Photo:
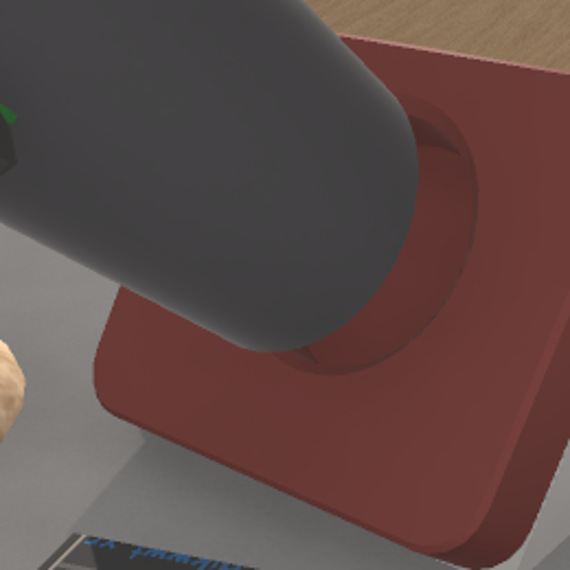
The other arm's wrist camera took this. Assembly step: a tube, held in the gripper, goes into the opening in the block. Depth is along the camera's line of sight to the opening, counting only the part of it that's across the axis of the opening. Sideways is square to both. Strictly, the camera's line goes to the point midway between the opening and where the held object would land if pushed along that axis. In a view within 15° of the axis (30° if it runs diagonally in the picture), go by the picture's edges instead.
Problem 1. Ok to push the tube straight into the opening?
No. Shift the tube 2.1 mm up in the image and 7.2 mm farther from the camera. Then push it straight in.
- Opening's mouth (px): [351, 234]
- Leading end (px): [293, 208]
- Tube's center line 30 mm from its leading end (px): [111, 73]
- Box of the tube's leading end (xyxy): [182, 64, 418, 351]
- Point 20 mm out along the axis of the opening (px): [261, 164]
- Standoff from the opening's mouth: 18.4 mm
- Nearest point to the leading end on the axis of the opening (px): [269, 170]
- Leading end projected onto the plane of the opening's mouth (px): [373, 269]
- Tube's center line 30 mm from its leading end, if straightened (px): [108, 70]
